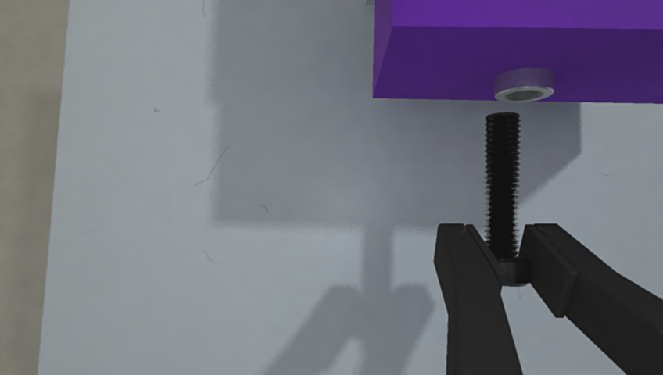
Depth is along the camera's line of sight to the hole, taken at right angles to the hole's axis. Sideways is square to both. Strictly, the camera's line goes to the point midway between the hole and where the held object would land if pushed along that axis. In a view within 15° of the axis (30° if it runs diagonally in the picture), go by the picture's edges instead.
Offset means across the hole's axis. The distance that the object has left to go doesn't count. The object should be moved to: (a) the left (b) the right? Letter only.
b

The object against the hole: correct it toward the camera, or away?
toward the camera
